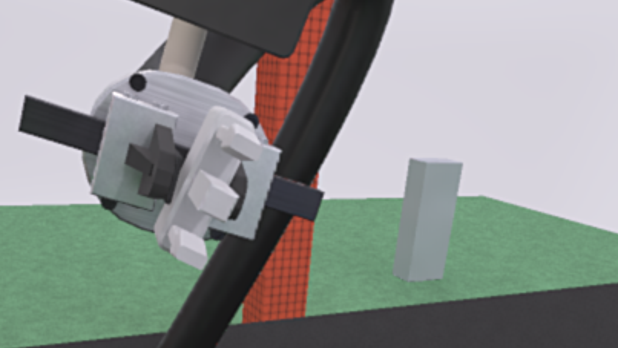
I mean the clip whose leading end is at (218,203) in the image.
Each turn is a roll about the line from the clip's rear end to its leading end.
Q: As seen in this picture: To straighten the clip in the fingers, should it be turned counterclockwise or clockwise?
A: Counterclockwise

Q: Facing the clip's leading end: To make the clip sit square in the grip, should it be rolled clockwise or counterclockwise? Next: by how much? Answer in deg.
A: Counterclockwise, 10.1°
